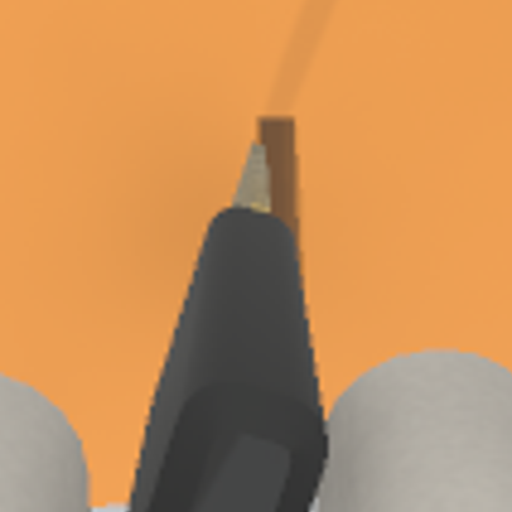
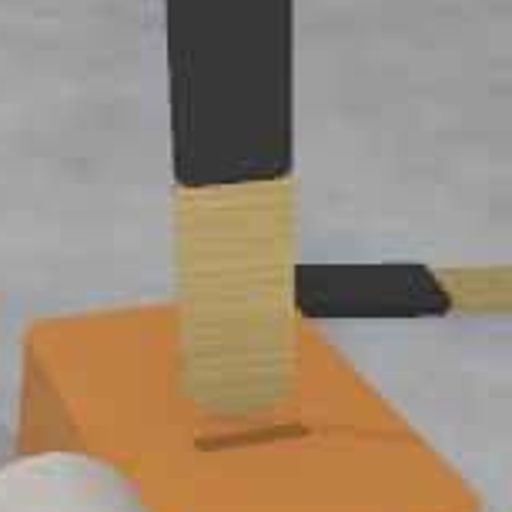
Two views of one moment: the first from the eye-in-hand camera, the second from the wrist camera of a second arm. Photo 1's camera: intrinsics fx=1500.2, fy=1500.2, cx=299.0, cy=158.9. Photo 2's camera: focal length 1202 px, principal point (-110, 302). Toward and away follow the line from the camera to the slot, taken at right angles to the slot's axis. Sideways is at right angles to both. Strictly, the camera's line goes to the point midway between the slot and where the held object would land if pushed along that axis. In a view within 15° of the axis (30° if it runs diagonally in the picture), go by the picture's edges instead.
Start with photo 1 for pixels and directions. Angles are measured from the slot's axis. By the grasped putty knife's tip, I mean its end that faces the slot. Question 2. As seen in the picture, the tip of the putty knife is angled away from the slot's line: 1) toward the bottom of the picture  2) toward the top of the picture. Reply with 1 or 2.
2

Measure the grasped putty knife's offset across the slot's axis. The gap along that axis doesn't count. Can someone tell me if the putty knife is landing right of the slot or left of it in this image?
It's landing left of it.

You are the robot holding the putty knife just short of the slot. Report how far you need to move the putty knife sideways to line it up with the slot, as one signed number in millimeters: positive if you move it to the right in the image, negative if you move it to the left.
+6.7 mm

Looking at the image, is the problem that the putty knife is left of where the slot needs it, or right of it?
It's left of it.

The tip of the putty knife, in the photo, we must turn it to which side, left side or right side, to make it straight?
left

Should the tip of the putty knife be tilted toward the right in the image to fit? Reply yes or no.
no

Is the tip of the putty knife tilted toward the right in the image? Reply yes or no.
yes

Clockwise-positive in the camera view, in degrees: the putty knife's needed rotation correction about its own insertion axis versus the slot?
-20°
